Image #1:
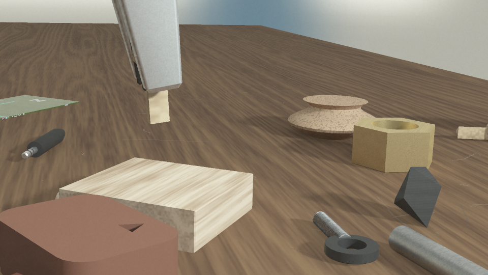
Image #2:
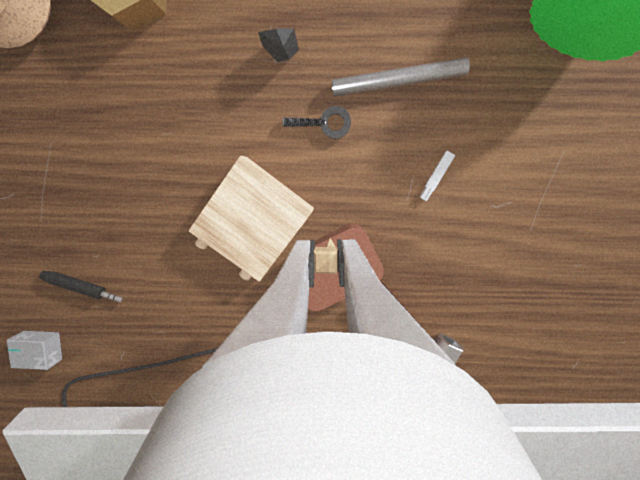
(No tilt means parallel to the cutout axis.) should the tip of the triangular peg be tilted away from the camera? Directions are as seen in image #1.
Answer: yes
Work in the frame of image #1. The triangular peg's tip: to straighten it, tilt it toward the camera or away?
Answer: Away, by 5°.
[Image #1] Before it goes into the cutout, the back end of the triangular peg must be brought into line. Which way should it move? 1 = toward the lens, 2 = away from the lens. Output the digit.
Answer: 1
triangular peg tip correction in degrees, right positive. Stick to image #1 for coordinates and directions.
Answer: -4
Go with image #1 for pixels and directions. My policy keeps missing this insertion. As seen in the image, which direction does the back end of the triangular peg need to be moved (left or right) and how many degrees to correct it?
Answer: Right, 4 degrees
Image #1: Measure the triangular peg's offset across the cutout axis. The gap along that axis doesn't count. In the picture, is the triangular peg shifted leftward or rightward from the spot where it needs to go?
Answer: It's shifted rightward.
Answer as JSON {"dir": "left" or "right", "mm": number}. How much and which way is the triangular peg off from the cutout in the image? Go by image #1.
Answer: {"dir": "right", "mm": 7.5}
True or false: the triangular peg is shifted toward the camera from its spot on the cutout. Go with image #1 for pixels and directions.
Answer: False
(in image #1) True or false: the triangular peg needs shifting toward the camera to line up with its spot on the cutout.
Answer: True
